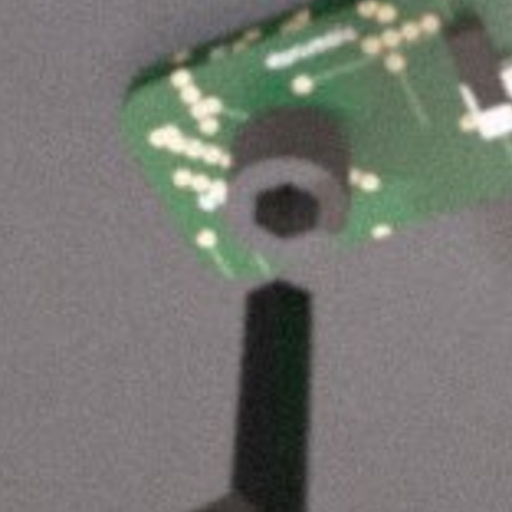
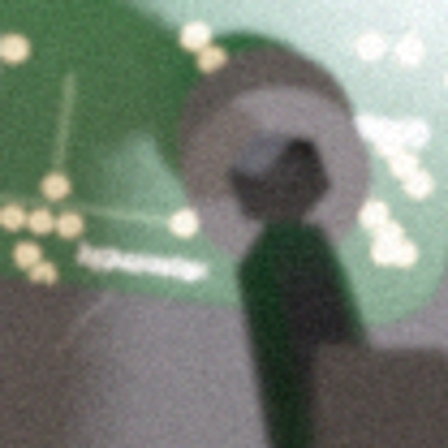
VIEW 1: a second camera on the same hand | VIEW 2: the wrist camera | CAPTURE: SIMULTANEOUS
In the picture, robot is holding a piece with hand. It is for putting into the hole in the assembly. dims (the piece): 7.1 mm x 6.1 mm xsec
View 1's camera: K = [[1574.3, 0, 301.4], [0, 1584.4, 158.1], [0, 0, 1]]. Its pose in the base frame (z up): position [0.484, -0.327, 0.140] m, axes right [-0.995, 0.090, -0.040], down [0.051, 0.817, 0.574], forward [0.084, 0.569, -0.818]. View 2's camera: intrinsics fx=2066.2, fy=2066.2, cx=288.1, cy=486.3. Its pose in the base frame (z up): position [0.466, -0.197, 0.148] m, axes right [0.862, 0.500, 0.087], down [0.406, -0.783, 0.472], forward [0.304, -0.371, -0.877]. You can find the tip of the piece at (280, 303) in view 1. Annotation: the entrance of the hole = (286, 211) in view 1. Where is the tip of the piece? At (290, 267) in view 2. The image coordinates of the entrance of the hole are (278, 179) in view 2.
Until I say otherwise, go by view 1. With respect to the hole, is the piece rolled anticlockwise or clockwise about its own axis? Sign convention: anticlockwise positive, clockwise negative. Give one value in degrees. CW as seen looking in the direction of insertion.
8

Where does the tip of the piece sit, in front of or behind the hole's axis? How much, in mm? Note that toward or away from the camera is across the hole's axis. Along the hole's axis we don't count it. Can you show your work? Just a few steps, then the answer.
View 1: tip at (280, 303), hole at (286, 211)
View 2: tip at (290, 267), hole at (278, 179)
Let g be the gap along the axis, d the offset away from view 1's camera, and s the offset to the right in view 1
s ≈ 0.2 mm
In view 1 it looks 8.4 mm out along the axis: 0.6 g + 0.8 d = 8.4
In view 2 it looks 5.4 mm out along the axis: 0.35 g - 0.58 d - 0.74 s = 5.4
Solving: g = 14.8 mm, d = -0.6 mm
Answer: In front, 0.6 mm

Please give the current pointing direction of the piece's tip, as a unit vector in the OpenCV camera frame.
[0.03, -0.59, 0.81]

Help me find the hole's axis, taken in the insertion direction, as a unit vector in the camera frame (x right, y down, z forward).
[0.04, -0.57, 0.82]

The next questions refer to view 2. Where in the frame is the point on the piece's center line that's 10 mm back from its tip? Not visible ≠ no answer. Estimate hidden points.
(305, 328)

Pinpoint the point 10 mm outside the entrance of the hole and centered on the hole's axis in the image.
(291, 233)

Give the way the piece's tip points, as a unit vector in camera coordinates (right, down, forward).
[-0.09, -0.45, 0.89]

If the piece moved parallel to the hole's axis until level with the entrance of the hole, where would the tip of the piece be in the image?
(271, 185)

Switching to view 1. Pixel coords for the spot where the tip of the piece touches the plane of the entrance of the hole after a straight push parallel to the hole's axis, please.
(288, 206)

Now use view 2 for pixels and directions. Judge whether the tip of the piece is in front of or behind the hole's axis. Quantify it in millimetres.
Behind, 0.3 mm
